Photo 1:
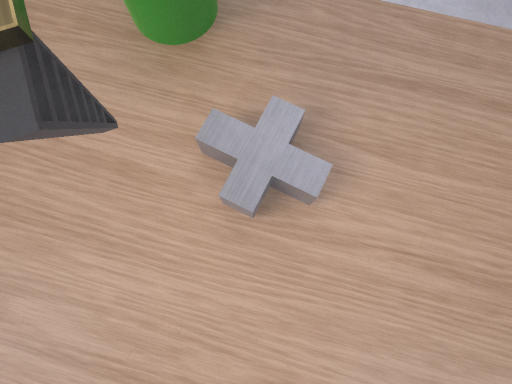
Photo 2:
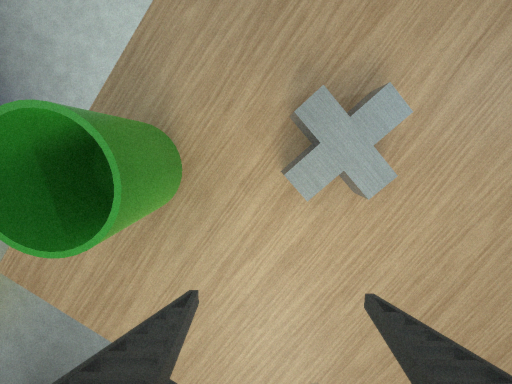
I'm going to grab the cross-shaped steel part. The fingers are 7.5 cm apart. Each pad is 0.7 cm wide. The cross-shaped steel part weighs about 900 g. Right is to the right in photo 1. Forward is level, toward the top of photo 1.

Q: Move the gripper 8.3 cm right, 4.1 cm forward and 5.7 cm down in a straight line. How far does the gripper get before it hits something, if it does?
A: All the way
